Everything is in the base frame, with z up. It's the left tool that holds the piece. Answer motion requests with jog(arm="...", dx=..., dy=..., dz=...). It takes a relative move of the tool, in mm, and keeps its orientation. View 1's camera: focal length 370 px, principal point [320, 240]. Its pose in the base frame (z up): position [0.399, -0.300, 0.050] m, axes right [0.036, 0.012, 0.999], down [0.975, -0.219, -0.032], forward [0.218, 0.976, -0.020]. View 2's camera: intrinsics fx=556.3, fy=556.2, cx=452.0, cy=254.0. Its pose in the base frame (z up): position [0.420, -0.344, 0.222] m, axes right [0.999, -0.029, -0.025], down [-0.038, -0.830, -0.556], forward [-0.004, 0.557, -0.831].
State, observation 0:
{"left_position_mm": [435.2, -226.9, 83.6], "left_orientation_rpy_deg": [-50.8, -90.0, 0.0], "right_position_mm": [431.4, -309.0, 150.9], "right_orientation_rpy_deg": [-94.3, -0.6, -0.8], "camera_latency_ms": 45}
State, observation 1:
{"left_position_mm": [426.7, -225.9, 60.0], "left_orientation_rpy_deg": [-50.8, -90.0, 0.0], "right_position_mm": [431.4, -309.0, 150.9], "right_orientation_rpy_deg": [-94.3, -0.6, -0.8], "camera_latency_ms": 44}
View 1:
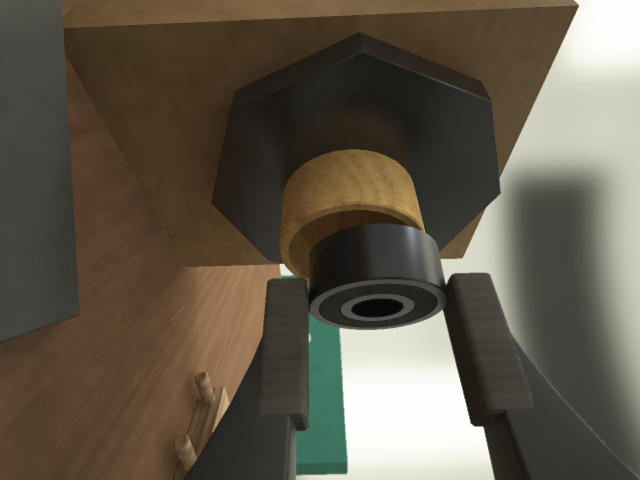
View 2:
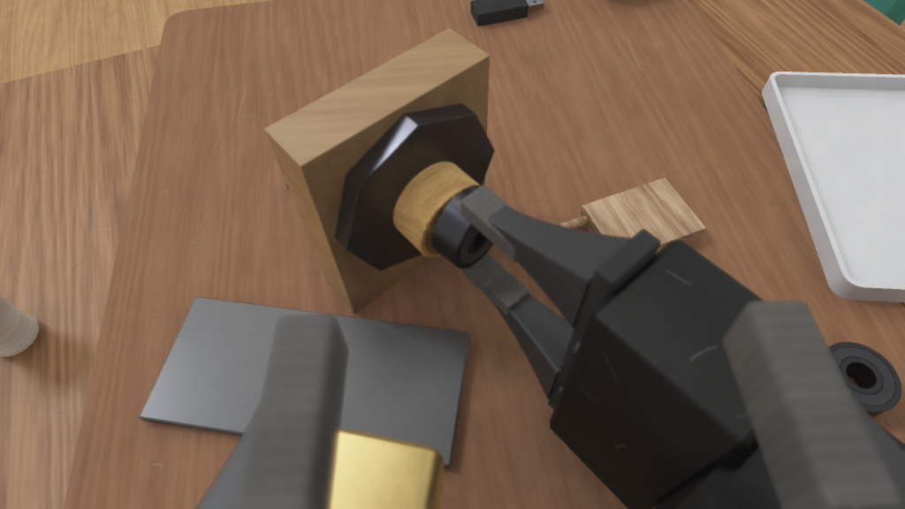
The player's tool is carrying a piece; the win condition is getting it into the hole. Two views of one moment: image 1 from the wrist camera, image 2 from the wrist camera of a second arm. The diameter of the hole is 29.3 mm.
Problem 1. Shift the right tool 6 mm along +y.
jog(arm="right", dx=0.0, dy=6.0, dz=0.0)
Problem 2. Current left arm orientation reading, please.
[-50.8, -90.0, 0.0]
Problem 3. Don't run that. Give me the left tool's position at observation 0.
[435.2, -226.9, 83.6]
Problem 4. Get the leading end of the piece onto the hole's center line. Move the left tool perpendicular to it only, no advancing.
jog(arm="left", dx=-0.1, dy=-0.1, dz=-4.3)
